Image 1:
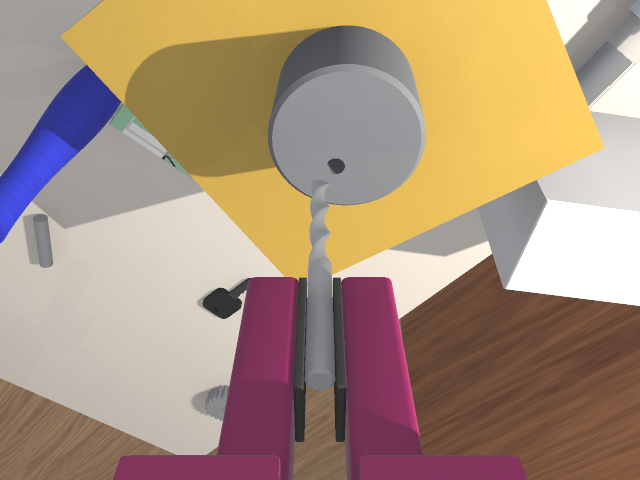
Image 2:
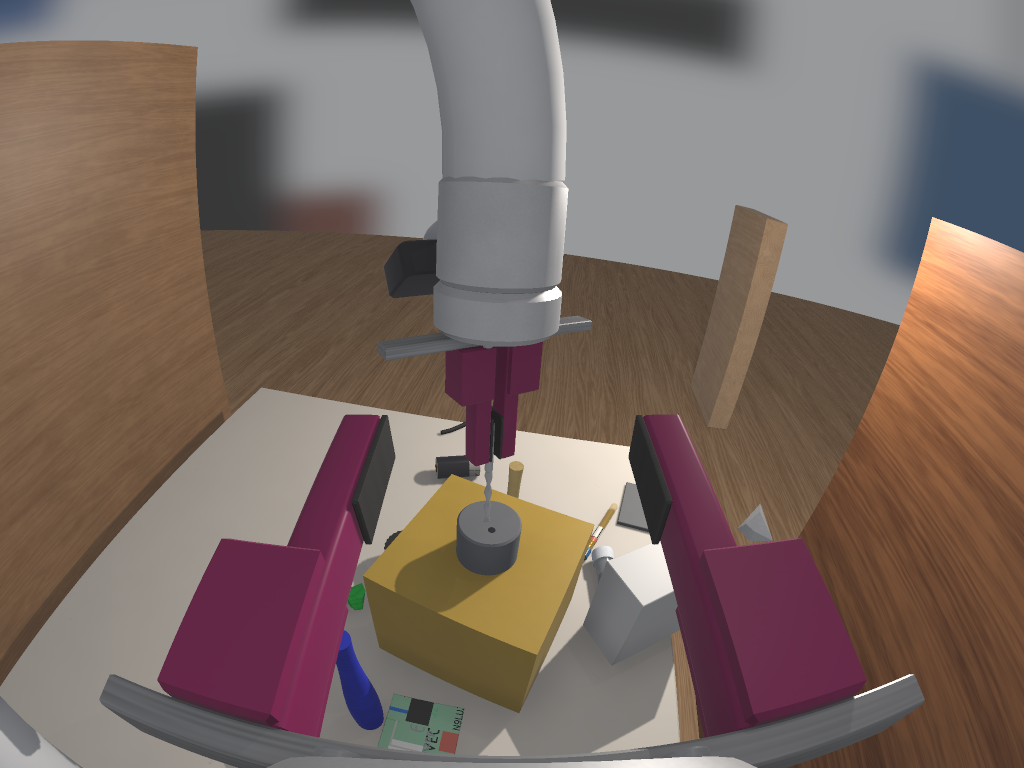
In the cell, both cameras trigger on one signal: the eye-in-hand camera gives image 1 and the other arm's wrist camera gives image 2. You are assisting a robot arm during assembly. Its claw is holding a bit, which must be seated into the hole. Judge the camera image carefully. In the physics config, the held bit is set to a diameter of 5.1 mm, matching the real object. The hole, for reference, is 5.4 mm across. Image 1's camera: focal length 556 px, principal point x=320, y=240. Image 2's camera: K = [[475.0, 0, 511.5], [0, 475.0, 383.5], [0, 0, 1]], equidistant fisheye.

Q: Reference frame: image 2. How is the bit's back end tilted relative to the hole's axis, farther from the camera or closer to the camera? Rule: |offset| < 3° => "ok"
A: Farther
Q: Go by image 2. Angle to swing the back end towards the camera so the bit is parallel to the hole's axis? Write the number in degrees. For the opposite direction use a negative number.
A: 6
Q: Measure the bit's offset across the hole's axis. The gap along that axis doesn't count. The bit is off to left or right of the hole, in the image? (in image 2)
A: Left
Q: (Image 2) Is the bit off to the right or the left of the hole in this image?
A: The left
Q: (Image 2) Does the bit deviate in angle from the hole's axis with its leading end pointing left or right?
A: Right
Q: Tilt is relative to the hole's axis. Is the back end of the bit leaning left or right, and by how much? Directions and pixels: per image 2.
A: Left, 2°
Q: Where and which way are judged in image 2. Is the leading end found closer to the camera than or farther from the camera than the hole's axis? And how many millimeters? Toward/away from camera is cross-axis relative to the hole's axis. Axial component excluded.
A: Closer, 1.9 mm
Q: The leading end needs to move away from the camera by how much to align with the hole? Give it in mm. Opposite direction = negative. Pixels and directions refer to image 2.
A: 1.9
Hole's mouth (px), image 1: x=335, y=166
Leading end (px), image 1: x=319, y=183
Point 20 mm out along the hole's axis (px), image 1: x=334, y=206
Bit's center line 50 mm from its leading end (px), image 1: x=319, y=296
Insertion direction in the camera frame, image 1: [0.03, -0.63, 0.78]
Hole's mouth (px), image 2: x=491, y=530
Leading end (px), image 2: x=486, y=521
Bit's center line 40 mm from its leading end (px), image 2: x=488, y=470
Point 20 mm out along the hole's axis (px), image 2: x=493, y=509
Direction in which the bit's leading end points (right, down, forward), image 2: [-0.06, 0.92, 0.39]
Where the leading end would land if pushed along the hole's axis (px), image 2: x=485, y=531
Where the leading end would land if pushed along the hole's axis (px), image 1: x=321, y=164
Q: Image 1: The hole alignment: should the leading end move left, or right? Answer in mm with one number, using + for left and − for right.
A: -4.2
